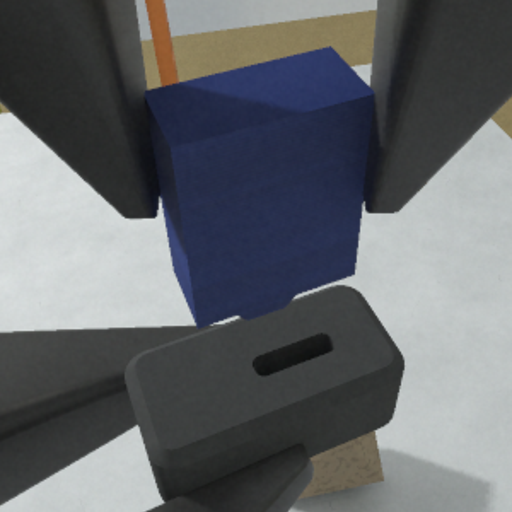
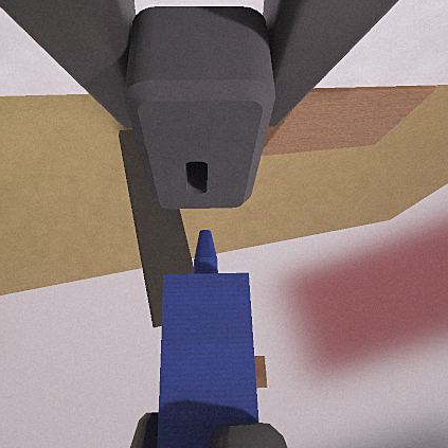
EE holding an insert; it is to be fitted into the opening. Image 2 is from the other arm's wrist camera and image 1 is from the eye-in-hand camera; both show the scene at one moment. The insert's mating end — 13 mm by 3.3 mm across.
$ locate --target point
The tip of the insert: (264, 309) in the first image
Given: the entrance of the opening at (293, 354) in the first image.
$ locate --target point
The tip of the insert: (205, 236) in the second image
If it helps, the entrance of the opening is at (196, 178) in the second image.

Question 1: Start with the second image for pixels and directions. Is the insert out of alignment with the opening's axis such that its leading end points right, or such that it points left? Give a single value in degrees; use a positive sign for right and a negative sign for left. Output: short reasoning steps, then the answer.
Leading end at (205, 236)
20 mm back along its center line: (207, 385)
If it were straight, that would be at (207, 385)
The difference has a component of 0.0 px left
At about 7.56 px/mm, that's 0.0 / 7.56 = 0.0 mm
Its tail end leans asin(0.0 / 20) = 0° that way
=> 0
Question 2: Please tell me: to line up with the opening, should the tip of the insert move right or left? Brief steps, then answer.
Leading end at (205, 236), opening at (196, 178)
Gap along the axis ≈ 12.1 mm
Pushed straight in, it lands at (204, 168)
Its miss has a component of 7.7 px right
Scale that way ≈ 5.63 px/mm
Offset = 7.7 / 5.63 = 1.4 mm
=> Left
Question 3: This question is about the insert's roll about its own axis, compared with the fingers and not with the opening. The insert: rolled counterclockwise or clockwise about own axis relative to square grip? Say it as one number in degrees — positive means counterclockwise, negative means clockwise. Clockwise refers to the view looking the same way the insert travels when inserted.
21
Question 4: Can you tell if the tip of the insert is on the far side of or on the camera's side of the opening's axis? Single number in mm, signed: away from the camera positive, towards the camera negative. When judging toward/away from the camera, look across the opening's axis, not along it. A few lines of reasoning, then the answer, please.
The second image: leading end at (205, 236), opening at (196, 178)
The first image: leading end at (264, 309), opening at (293, 354)
Let g be the gap along the axis, d the offset away from the second image's camera, and s the offset to the right in the second image
s ≈ 1.4 mm
In the second image it looks 9.1 mm out along the axis: 0.9 g + 0.43 d = 9.1
In the first image it looks -4.4 mm across the axis (right is positive): 0.9 d - 0.43 s = -4.4
Solving: g = 12.1 mm, d = -4.2 mm
=> -4.2
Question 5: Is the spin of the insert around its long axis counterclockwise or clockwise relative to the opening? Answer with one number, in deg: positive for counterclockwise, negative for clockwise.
0
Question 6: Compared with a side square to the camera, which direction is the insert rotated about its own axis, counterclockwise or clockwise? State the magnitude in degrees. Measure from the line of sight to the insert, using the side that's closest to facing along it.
0°
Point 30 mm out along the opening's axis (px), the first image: (296, 220)
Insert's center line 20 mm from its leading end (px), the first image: (261, 211)
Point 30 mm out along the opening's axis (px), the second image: (197, 368)
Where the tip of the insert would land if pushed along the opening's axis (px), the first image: (266, 356)
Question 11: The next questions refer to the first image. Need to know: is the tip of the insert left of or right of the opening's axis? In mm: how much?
4.4 mm left
